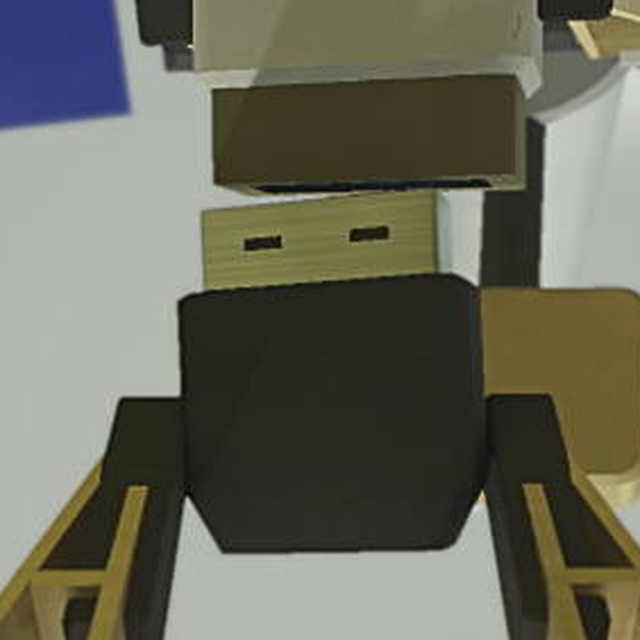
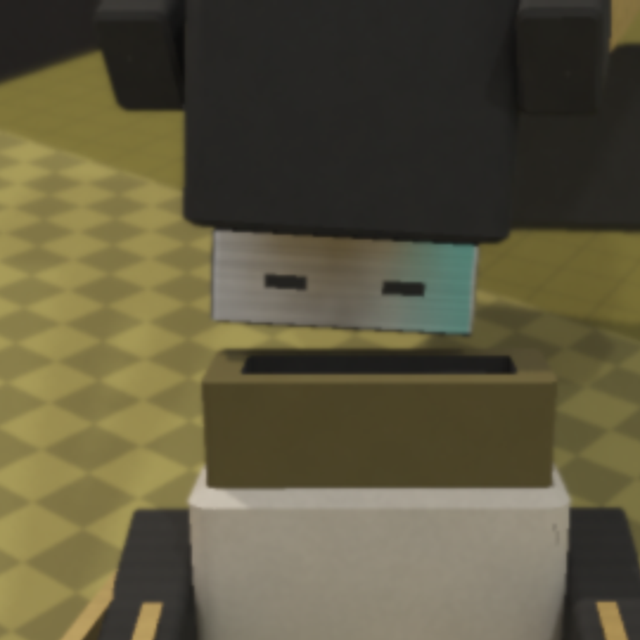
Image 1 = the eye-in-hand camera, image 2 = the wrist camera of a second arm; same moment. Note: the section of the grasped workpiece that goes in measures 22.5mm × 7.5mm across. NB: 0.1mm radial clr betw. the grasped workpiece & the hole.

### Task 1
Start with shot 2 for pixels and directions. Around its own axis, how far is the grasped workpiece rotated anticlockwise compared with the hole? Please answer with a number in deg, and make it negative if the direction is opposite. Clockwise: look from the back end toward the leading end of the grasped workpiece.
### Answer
2

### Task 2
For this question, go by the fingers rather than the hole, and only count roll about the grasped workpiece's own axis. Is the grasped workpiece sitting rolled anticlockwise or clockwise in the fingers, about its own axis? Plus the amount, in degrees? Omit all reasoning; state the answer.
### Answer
Anticlockwise, 15°

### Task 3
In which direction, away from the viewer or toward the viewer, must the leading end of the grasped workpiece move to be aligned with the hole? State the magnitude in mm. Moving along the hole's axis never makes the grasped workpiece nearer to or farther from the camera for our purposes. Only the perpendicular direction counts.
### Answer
Toward, 6.0 mm

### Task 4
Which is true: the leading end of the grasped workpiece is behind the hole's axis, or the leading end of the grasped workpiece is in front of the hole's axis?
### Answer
Behind

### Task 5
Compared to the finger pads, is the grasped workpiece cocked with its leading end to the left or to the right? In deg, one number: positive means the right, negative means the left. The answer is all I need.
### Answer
-2

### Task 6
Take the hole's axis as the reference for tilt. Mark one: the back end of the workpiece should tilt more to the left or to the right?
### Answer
left

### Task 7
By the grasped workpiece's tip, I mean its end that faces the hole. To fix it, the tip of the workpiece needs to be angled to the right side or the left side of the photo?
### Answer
It needs to be angled to the right side.

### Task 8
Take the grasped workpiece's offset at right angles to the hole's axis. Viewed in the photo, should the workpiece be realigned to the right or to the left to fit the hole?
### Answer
Right

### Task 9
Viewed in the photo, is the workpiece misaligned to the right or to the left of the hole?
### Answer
Left

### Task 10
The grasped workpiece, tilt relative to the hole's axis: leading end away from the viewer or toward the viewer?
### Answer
Toward

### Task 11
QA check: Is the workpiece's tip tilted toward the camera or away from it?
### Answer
The tip is tilted 5° toward the camera.
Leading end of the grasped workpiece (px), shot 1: (324, 205)
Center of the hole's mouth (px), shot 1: (371, 186)
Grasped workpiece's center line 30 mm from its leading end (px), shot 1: (338, 527)
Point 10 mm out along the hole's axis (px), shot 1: (371, 291)
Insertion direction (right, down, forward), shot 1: [-0.01, -0.99, -0.12]
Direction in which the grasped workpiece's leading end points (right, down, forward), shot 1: [-0.04, -1.00, -0.01]
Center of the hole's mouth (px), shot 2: (379, 364)
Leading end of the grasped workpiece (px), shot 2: (342, 325)
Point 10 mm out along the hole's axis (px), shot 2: (379, 242)
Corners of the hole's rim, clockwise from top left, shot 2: (248, 355), (510, 355), (519, 374), (239, 375)
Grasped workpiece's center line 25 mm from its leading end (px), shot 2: (356, 17)
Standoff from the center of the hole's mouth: 2.2 mm
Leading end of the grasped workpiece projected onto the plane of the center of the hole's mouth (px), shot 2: (342, 350)
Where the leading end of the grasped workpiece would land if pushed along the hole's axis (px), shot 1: (324, 181)
